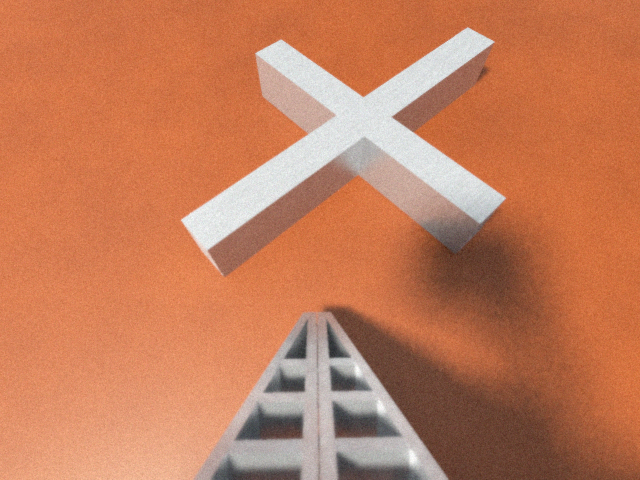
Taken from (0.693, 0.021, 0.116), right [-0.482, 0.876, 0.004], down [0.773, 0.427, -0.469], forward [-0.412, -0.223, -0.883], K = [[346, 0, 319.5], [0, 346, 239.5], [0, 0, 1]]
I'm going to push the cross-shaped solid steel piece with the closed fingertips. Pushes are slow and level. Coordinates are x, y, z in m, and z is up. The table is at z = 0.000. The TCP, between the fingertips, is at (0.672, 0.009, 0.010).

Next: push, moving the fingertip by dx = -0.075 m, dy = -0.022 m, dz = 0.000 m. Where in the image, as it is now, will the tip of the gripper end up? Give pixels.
(360, 142)

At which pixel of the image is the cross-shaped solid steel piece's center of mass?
(360, 137)

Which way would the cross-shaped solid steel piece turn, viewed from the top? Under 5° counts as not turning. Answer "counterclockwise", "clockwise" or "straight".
straight
